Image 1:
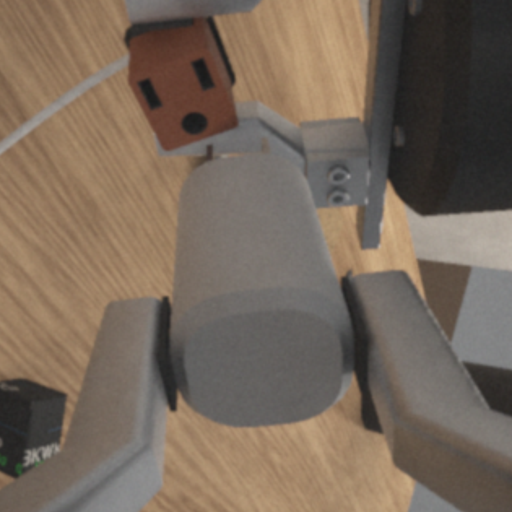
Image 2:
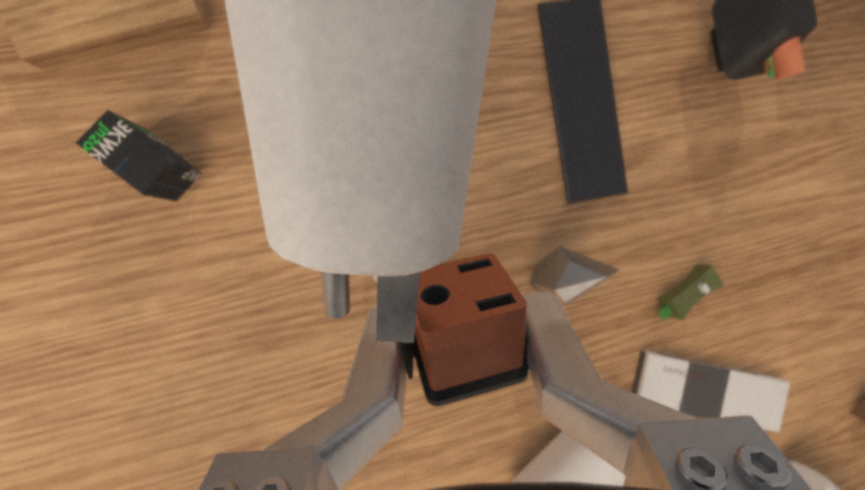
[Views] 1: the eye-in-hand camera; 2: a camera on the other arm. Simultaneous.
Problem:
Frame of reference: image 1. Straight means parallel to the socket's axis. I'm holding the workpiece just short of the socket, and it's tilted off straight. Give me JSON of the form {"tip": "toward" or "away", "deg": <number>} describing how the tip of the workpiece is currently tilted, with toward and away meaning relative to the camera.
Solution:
{"tip": "away", "deg": 10}
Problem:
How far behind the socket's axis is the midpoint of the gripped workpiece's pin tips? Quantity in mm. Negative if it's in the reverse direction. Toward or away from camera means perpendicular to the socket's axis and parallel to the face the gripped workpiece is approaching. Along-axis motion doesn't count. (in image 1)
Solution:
17.5
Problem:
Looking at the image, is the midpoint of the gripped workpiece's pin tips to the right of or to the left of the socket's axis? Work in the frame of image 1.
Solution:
right
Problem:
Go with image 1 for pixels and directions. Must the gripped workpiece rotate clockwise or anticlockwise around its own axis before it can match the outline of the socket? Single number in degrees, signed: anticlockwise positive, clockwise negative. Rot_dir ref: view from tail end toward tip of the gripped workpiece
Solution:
13
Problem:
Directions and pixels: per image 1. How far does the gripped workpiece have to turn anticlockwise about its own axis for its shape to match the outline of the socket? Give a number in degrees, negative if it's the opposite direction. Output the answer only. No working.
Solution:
13
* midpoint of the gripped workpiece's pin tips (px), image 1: (240, 171)
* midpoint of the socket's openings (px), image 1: (185, 103)
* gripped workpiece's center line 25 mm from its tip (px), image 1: (247, 228)
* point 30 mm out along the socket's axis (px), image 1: (191, 186)
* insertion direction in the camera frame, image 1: [-0.07, -0.66, 0.74]
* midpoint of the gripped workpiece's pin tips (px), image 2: (369, 312)
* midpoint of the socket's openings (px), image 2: (461, 288)
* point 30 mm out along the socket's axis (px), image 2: (453, 153)
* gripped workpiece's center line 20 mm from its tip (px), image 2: (369, 217)
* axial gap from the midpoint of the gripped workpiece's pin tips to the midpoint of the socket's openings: 5.2 mm
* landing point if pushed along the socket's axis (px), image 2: (374, 332)
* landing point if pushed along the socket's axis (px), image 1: (238, 158)
